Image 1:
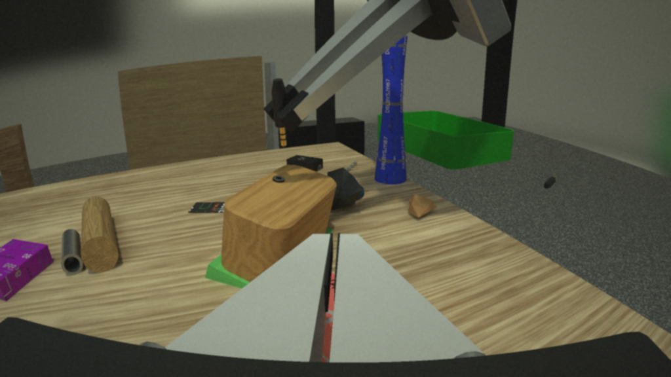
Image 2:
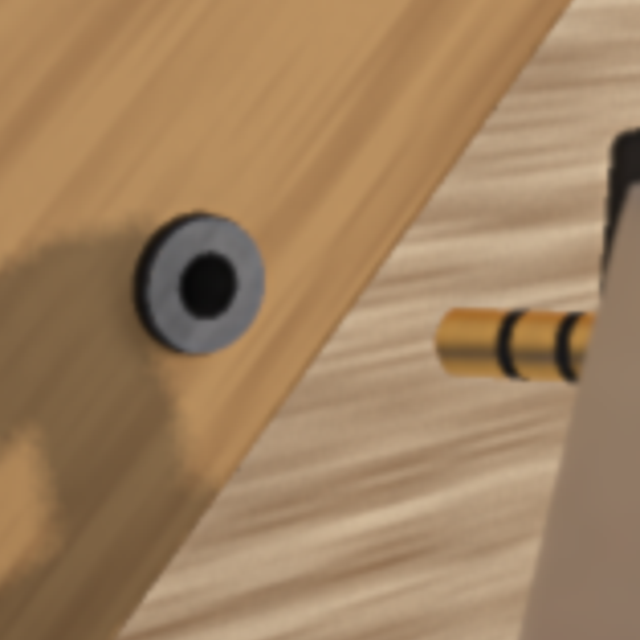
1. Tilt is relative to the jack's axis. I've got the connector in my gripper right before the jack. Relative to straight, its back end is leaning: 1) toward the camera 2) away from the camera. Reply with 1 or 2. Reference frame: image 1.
1
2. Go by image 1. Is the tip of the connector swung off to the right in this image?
Yes.
